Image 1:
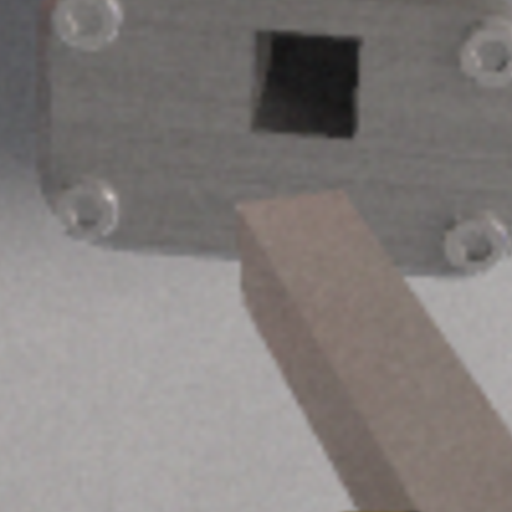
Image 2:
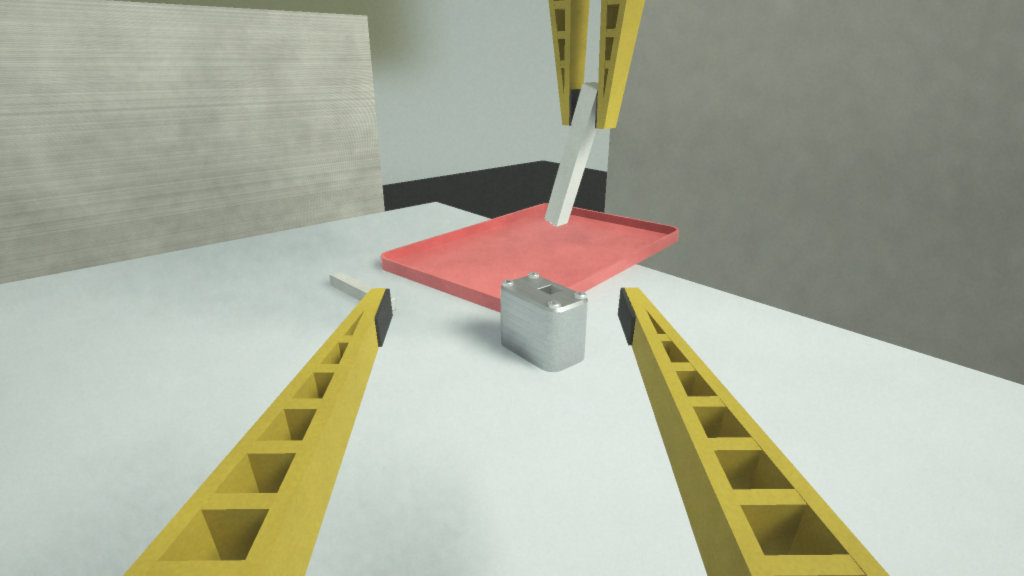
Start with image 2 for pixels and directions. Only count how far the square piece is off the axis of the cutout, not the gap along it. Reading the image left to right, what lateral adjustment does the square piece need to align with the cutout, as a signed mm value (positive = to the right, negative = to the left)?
-1.5 mm

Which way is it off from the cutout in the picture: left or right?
Right

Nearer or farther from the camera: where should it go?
farther

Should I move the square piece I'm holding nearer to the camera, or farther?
I should move it farther.

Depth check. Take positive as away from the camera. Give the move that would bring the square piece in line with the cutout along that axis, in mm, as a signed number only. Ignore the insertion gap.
+1.5

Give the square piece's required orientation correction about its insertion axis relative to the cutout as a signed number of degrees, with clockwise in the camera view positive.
5°

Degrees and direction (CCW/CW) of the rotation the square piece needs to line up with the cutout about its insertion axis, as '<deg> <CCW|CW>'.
5 CW

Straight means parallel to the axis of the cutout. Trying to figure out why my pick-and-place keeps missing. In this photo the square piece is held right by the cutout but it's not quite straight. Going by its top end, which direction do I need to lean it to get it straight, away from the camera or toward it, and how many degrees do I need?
Away from the camera, 14°

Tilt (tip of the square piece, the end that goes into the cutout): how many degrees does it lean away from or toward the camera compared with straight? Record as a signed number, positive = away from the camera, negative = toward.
14°

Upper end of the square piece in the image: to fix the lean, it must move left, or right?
left

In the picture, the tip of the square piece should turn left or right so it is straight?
right

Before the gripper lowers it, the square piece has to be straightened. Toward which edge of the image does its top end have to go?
Left
